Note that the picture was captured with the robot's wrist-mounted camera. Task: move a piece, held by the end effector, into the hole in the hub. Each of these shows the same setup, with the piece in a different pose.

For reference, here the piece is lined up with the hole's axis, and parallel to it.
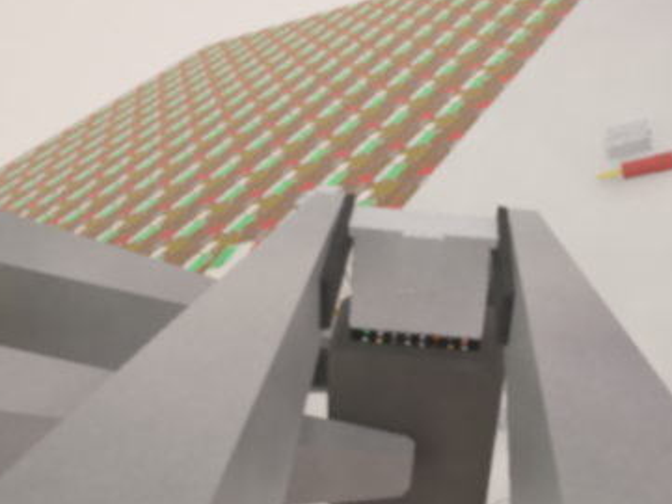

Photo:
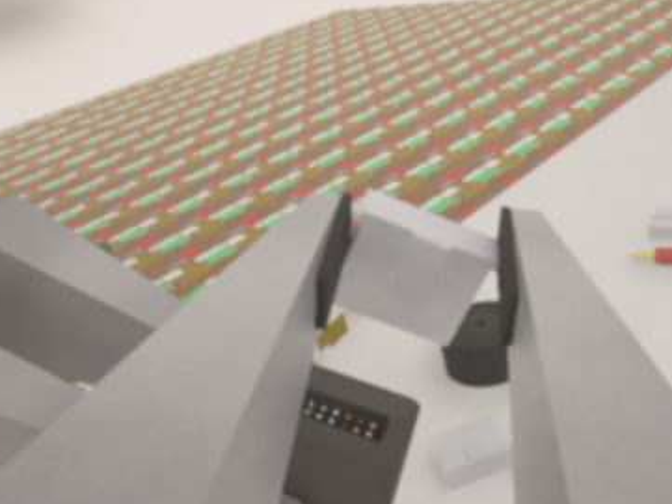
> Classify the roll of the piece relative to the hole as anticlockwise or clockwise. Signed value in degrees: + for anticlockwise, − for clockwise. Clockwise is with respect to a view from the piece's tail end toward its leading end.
+11
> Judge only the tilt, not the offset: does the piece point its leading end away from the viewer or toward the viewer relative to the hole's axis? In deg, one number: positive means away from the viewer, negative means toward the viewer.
+2
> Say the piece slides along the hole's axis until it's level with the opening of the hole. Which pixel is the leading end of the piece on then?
(364, 413)
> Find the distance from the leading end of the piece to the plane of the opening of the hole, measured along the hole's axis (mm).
28 mm

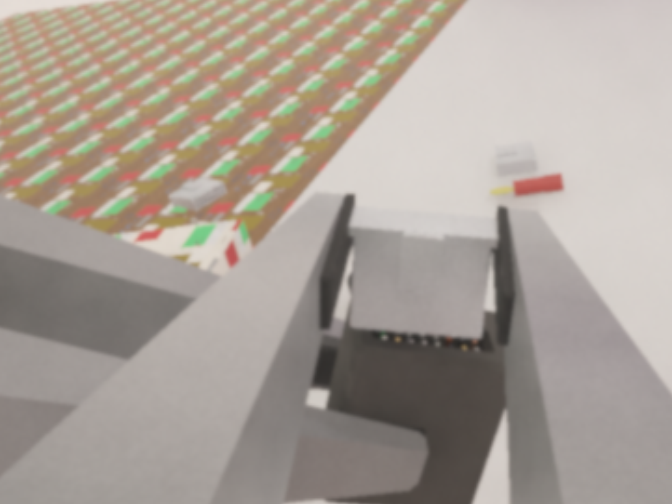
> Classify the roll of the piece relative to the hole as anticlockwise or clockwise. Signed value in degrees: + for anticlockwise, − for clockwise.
-10
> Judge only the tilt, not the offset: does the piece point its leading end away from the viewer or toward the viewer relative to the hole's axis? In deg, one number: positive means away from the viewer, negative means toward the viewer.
+3
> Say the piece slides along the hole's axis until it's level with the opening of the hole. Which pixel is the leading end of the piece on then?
(410, 344)
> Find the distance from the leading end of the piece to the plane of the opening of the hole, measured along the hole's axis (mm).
6 mm

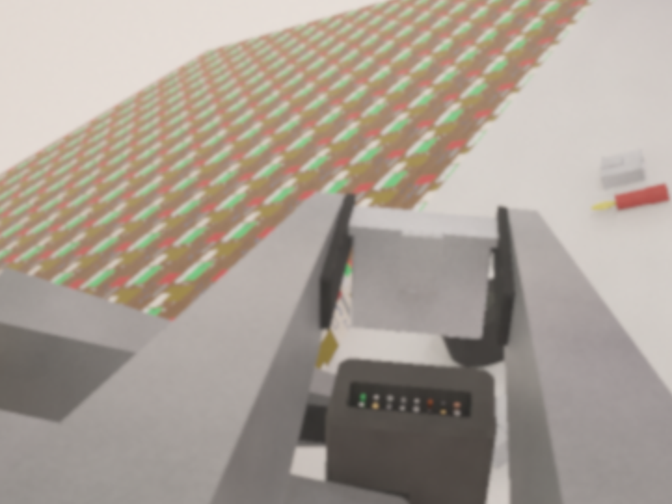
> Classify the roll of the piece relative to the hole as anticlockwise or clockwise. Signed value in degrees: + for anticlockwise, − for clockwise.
0
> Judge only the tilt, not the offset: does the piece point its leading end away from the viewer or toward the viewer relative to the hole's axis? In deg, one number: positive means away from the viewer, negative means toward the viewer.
0
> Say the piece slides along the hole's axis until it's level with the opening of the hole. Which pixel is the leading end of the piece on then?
(410, 399)
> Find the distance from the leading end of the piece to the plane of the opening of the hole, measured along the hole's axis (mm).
20 mm

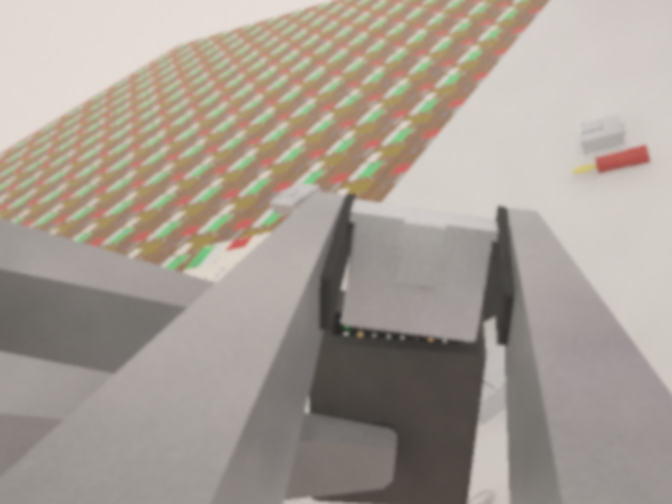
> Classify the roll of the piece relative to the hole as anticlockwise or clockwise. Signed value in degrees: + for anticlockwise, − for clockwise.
0
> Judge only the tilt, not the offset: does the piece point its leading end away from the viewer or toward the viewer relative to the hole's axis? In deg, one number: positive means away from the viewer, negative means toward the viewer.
-11
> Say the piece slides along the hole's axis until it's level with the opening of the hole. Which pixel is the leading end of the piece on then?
(407, 343)
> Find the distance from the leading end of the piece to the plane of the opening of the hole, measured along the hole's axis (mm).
4 mm

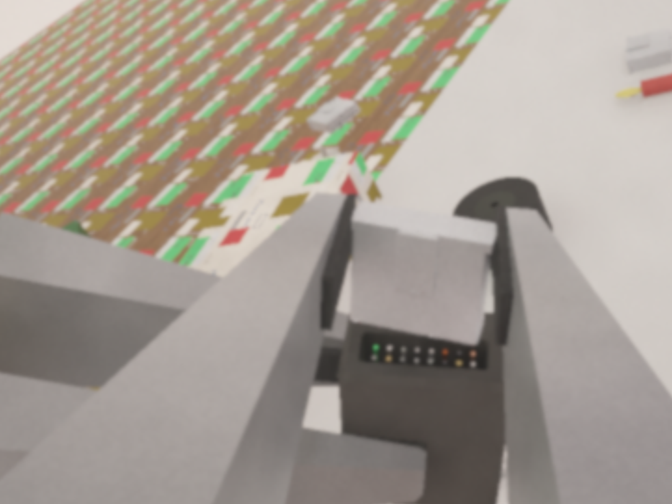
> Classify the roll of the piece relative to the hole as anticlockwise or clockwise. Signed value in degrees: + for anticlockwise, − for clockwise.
-11
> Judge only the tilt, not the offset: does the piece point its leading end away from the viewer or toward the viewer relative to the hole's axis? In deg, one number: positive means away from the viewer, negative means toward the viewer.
-9
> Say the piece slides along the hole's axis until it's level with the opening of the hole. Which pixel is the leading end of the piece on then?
(415, 345)
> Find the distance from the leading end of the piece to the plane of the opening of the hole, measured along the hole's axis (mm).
7 mm

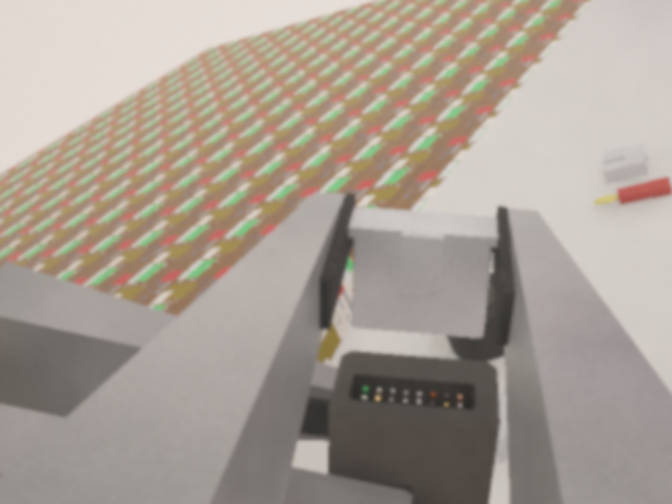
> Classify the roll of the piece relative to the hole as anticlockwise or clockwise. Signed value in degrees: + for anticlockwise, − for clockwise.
0
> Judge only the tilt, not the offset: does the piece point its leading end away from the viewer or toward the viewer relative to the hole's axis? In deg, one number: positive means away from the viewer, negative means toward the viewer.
0
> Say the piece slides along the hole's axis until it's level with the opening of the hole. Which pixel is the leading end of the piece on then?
(413, 391)
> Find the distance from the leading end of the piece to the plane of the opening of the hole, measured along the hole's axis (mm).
18 mm

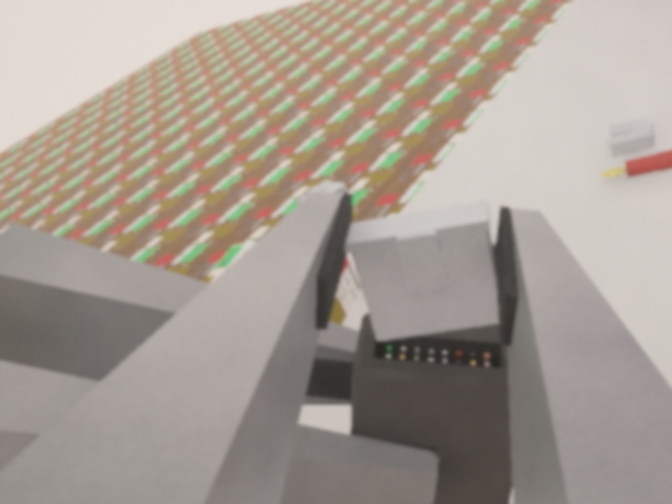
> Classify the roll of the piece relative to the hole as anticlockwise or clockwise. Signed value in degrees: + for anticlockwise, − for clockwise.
-1
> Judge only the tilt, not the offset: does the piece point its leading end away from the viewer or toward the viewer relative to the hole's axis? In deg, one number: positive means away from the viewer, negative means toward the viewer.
-1
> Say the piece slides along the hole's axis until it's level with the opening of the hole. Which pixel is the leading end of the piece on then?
(438, 350)
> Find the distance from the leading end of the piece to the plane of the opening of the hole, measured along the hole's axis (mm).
7 mm
